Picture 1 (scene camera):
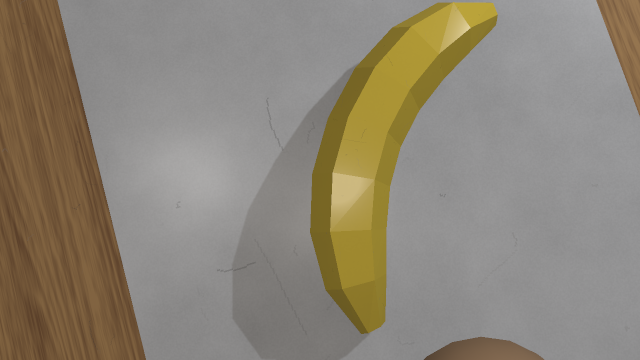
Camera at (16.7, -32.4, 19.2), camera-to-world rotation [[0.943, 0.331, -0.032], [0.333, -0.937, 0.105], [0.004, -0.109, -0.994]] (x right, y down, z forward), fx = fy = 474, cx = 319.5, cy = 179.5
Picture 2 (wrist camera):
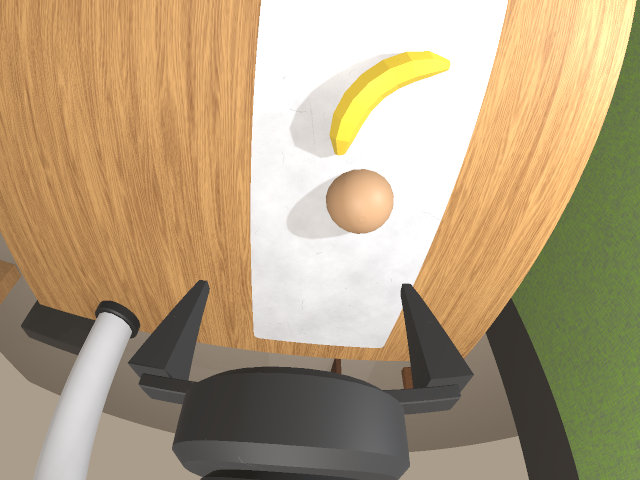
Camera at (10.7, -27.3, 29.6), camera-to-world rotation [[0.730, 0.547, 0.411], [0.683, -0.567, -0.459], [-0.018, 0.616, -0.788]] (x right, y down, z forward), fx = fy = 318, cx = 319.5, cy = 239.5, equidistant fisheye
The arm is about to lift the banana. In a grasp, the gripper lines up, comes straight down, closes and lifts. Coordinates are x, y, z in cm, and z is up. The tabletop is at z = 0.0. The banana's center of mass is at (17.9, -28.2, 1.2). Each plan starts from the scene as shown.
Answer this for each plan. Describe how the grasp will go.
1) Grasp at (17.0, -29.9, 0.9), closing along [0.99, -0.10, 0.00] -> It's held firmly, and lifts cleanly.
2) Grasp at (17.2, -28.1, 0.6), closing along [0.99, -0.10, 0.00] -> It's held firmly, and lifts cleanly.
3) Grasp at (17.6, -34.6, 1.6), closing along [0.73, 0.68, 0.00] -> It slips out of the fingers as they lift.
